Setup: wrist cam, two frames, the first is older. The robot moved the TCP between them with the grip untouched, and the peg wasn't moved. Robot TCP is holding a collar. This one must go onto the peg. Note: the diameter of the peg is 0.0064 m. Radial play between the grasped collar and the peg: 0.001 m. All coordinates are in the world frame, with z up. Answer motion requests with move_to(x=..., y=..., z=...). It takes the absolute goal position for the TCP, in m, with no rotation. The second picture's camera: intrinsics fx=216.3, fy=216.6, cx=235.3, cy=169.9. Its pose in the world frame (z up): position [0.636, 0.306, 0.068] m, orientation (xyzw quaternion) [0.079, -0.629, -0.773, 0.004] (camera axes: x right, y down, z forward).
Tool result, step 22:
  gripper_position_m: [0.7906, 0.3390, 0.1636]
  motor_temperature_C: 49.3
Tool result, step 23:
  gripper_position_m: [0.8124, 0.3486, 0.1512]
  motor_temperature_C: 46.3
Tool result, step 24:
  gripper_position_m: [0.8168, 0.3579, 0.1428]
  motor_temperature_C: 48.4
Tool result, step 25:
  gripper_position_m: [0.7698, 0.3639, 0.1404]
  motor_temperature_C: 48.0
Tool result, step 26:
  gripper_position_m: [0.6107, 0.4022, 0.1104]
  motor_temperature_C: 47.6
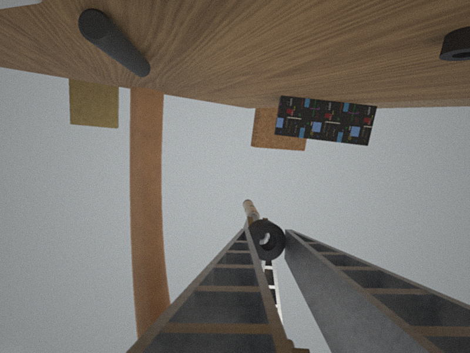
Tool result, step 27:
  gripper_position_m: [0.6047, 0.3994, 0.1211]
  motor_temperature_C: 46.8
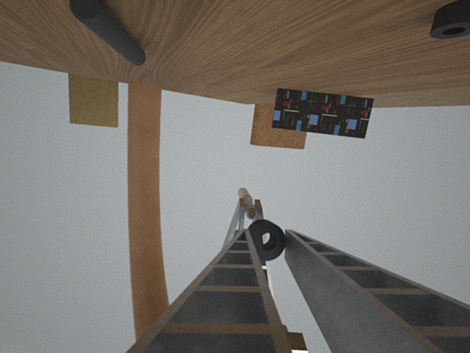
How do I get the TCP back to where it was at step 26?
move_to(x=0.6107, y=0.4022, z=0.1104)

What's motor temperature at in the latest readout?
46.8 C
